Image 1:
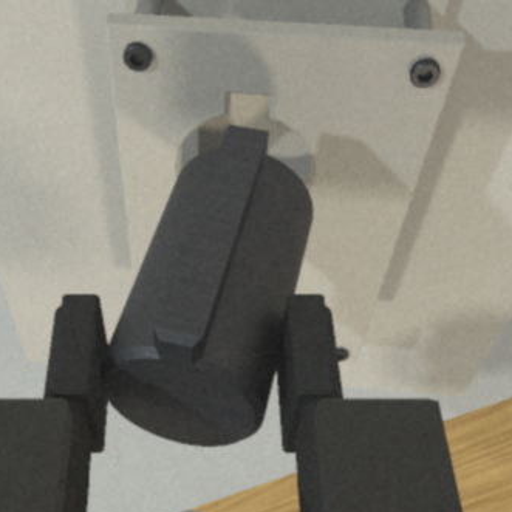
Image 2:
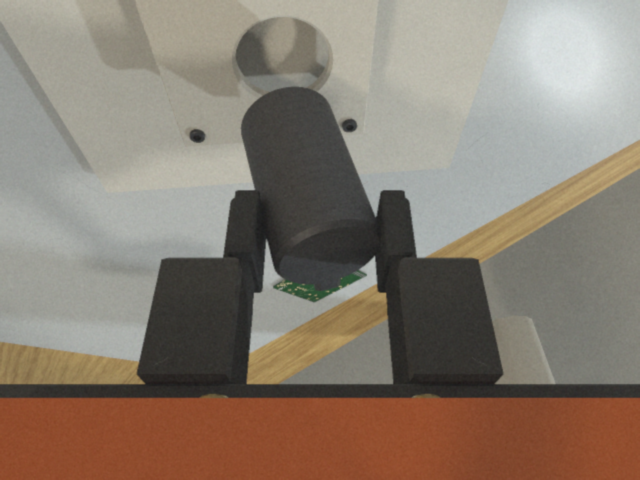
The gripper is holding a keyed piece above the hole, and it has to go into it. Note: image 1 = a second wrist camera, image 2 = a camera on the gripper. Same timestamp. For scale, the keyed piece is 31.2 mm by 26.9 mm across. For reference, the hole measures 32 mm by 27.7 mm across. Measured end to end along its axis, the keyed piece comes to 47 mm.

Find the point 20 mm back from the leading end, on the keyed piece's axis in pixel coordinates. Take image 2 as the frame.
(303, 174)

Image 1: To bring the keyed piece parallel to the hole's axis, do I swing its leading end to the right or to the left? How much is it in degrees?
Left, 9.5°

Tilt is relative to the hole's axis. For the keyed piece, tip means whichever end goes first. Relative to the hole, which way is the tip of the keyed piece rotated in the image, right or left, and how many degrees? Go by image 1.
Right, 9.5 degrees

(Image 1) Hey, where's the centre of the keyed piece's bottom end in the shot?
(244, 202)

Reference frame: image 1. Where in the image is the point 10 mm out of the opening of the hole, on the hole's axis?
(241, 205)

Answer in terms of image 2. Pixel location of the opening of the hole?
(283, 63)

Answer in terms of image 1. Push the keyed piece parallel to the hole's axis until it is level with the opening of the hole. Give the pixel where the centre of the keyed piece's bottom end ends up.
(248, 143)

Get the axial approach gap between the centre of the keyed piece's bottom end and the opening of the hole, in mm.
16.9 mm

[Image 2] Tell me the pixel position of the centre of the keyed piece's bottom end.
(286, 122)

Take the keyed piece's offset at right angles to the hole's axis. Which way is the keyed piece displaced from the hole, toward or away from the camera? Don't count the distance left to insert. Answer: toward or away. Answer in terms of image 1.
toward

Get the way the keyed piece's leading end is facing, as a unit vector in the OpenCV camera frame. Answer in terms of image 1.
[0.26, -0.80, 0.53]

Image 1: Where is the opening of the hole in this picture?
(244, 172)

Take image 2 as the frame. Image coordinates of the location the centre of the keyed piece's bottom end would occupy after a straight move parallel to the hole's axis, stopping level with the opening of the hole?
(283, 84)

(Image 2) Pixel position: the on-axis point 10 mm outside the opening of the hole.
(285, 85)
